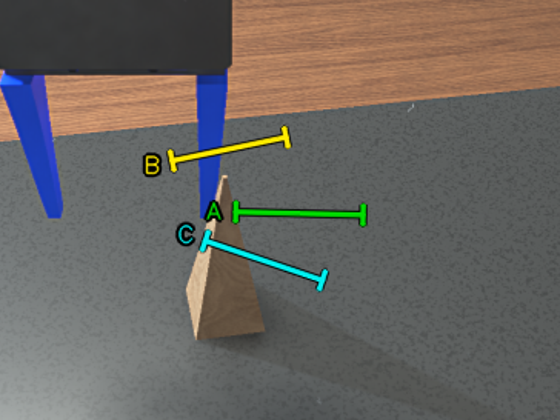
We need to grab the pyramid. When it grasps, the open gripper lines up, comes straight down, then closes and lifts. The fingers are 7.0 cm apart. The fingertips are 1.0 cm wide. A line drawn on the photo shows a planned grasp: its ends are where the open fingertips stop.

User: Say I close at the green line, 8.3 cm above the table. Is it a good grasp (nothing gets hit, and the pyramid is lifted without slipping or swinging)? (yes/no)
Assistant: no
